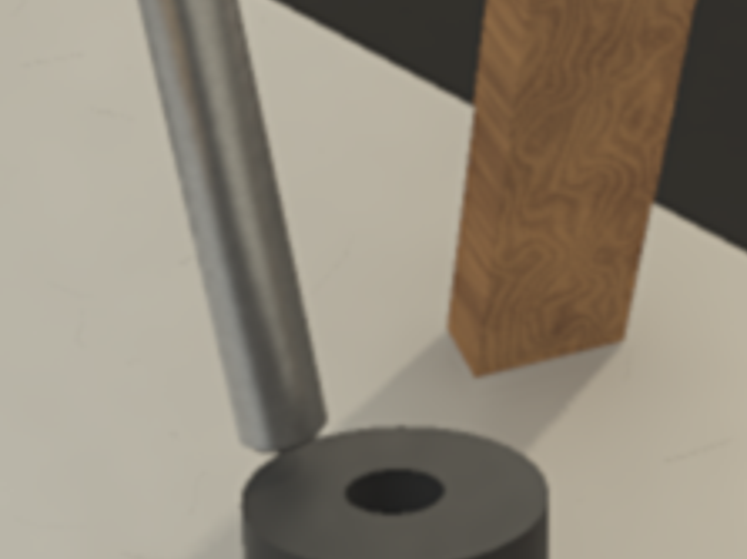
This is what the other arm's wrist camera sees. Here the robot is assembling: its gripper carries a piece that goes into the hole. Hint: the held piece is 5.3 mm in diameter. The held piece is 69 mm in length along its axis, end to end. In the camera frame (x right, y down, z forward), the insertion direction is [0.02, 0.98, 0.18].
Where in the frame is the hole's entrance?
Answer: (394, 491)

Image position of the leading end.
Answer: (284, 434)

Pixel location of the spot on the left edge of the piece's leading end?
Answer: (247, 442)

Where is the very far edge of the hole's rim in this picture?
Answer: (392, 468)

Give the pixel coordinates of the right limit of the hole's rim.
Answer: (445, 488)

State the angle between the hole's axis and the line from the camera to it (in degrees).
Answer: 63.7°

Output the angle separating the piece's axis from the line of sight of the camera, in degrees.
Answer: 64.4°

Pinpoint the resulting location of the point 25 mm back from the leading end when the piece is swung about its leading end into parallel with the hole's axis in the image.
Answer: (267, 4)

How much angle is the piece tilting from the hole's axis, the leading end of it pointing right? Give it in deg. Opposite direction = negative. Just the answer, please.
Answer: +9.3

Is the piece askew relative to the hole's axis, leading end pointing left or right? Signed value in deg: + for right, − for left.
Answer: +9.3

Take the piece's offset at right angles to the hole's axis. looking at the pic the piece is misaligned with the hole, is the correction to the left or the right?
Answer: to the right

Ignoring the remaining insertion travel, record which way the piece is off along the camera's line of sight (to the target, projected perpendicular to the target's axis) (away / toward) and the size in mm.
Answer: Away, 5 mm

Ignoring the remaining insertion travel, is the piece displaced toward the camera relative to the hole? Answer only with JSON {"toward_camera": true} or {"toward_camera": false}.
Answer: {"toward_camera": false}
